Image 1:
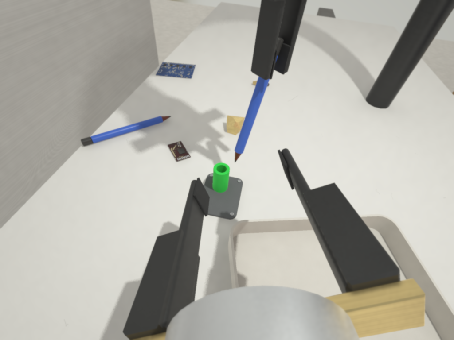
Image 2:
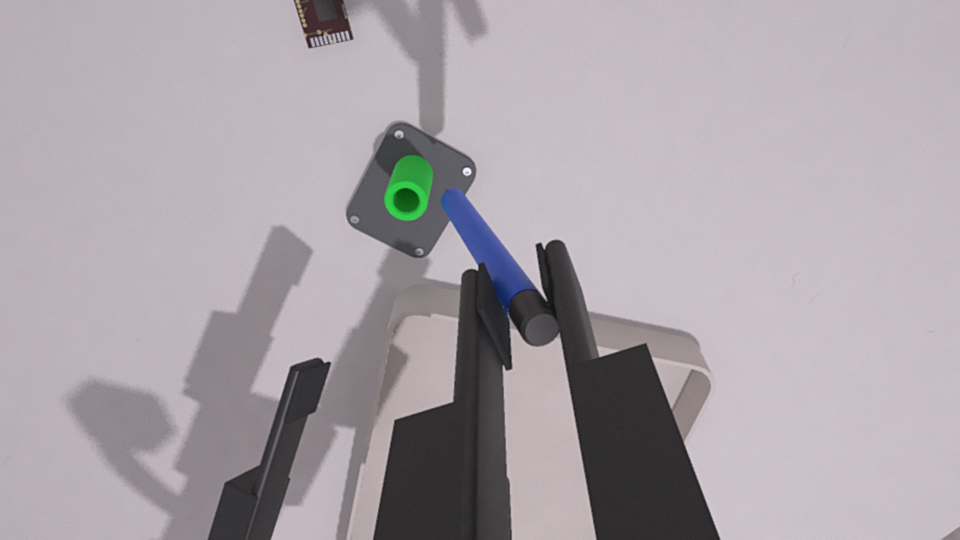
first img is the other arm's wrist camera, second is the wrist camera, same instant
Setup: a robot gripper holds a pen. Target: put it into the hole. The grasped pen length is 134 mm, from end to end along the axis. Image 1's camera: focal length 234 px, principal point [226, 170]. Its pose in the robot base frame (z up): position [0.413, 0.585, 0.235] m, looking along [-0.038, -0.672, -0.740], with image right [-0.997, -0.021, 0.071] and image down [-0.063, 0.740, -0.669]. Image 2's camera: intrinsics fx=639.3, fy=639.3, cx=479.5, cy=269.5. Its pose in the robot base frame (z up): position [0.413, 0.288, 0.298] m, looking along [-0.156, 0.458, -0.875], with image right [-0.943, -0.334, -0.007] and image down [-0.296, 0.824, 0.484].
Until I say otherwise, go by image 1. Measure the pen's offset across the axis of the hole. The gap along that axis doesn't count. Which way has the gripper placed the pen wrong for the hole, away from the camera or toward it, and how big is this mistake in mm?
Away from the camera, 12 mm.

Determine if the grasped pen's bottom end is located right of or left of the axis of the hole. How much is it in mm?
Right, 15 mm

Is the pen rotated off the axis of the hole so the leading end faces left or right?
Left

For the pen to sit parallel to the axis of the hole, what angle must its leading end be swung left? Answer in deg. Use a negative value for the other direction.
-10

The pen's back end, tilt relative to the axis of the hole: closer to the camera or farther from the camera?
Farther

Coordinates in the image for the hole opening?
[221, 168]

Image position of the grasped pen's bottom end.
[234, 162]

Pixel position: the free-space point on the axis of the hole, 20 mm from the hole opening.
[222, 155]

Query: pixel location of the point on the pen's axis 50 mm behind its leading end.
[247, 124]

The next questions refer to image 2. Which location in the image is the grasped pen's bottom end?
[446, 190]

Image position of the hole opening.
[405, 201]

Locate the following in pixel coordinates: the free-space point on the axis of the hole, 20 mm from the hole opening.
[400, 220]

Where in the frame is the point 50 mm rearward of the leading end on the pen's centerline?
[470, 225]

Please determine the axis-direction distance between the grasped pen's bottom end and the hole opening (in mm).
0 mm

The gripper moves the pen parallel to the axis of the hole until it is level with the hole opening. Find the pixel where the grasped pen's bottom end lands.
[446, 190]

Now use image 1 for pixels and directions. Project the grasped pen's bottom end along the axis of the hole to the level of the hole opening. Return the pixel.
[234, 162]
